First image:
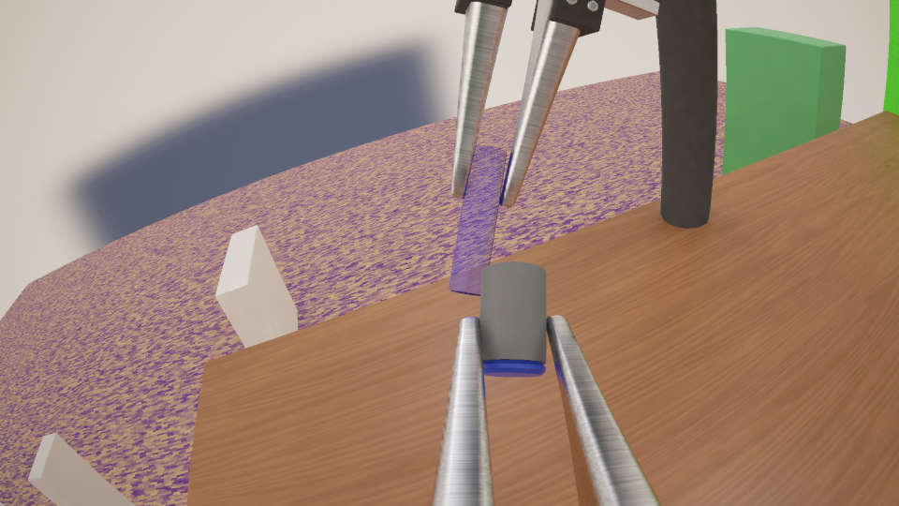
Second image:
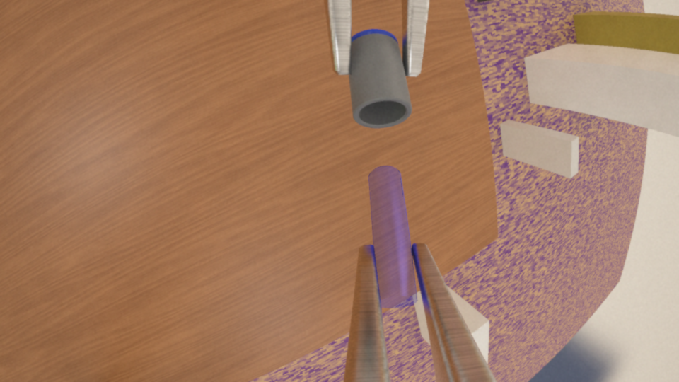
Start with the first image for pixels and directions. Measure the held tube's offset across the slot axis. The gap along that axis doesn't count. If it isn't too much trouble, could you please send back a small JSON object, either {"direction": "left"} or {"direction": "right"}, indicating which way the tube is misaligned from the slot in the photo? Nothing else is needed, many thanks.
{"direction": "left"}

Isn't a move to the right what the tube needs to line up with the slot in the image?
Yes

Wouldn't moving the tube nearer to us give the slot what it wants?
Yes

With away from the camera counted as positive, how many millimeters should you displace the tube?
-42.8 mm

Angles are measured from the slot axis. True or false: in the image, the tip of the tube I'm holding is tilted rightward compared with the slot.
False

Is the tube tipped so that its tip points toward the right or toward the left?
Its tip points toward the left.

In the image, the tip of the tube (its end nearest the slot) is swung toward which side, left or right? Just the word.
left

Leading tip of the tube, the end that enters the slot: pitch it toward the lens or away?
Toward the lens

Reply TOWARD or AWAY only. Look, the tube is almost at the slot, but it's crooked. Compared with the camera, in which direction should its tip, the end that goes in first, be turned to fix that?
TOWARD

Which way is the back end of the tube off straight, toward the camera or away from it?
Toward the camera, by 18°.
